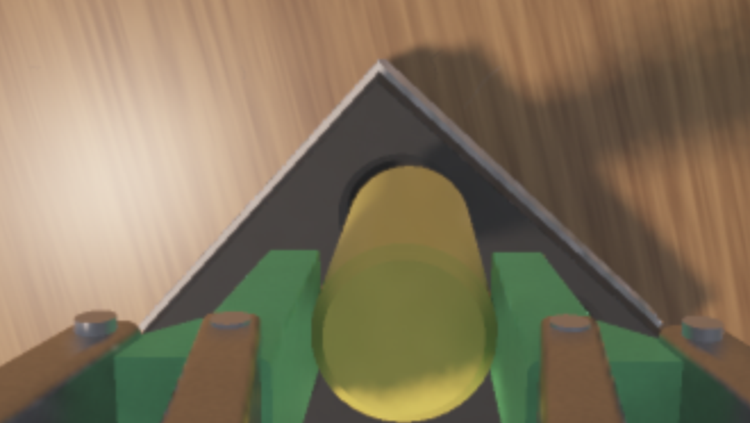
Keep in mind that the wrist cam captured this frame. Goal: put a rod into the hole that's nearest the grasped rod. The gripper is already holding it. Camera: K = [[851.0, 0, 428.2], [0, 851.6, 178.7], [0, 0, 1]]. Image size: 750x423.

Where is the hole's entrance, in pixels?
(401, 215)

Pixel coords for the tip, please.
(409, 223)

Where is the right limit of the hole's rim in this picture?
(455, 214)

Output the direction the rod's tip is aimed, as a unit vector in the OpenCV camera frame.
[-0.01, -0.17, 0.98]

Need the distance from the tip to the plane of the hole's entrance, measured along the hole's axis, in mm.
24 mm

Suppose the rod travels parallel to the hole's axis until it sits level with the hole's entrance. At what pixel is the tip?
(407, 199)

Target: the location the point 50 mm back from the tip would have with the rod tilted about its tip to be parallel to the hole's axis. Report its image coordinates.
(415, 300)

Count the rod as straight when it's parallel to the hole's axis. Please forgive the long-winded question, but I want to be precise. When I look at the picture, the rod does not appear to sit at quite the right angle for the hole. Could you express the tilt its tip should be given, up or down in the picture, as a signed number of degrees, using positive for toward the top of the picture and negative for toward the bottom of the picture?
+3°

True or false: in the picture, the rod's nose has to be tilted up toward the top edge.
True

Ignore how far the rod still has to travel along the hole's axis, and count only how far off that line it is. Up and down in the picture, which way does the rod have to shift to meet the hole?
Down

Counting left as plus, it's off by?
-2 mm

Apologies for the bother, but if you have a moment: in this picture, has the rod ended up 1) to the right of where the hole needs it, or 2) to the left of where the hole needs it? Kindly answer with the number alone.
1
